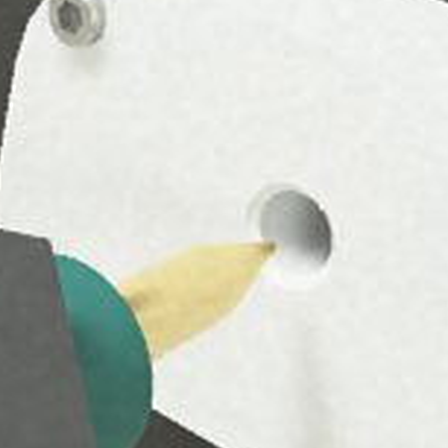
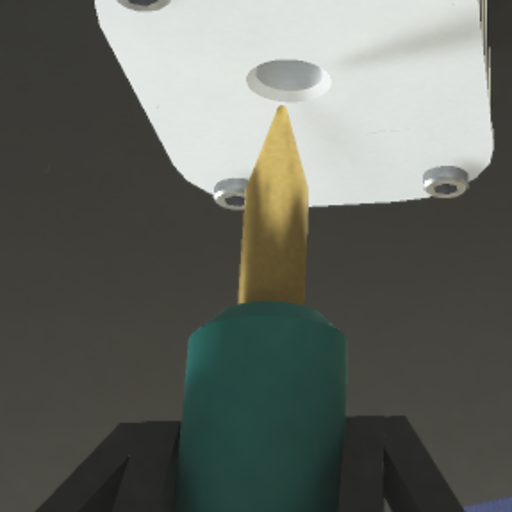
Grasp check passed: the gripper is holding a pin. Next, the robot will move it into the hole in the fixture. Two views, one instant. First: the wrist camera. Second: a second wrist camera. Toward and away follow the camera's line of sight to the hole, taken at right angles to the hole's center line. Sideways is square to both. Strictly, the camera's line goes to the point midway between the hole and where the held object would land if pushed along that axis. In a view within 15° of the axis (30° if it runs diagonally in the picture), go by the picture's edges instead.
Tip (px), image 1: (272, 246)
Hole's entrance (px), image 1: (289, 236)
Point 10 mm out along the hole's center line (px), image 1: (210, 281)
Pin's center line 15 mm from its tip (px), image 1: (144, 317)
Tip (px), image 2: (282, 107)
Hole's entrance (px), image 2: (288, 81)
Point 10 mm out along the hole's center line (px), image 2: (283, 176)
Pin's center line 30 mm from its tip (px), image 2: (264, 431)
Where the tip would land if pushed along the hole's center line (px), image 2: (283, 79)
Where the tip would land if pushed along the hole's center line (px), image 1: (295, 233)
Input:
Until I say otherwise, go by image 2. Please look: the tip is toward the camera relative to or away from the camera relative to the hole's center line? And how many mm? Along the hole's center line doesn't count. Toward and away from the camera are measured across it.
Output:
0 mm
